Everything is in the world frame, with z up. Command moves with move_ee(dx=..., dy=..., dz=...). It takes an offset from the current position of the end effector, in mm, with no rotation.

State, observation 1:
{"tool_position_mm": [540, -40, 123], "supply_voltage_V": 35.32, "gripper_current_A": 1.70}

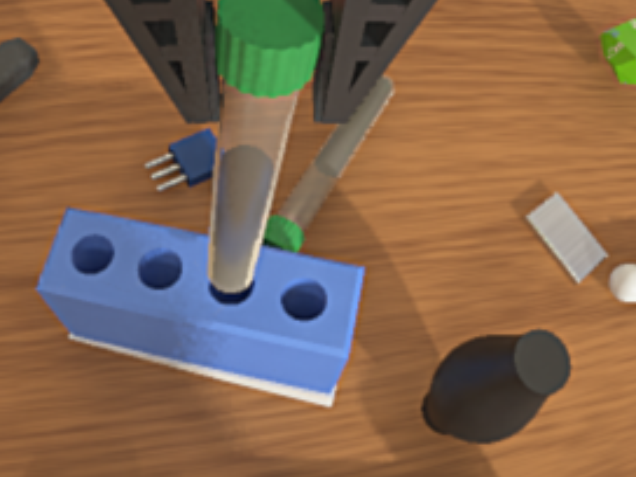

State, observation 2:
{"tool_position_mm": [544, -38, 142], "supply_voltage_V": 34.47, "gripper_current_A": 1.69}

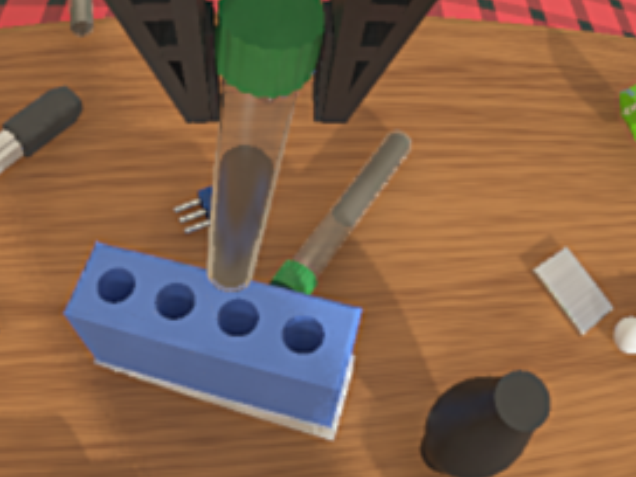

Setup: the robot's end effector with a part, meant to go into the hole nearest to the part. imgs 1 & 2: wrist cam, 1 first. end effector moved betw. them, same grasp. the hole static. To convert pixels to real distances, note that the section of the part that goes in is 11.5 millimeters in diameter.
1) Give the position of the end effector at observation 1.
[540, -40, 123]
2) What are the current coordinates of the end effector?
[544, -38, 142]
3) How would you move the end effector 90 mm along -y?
move_ee(dx=0, dy=-90, dz=0)
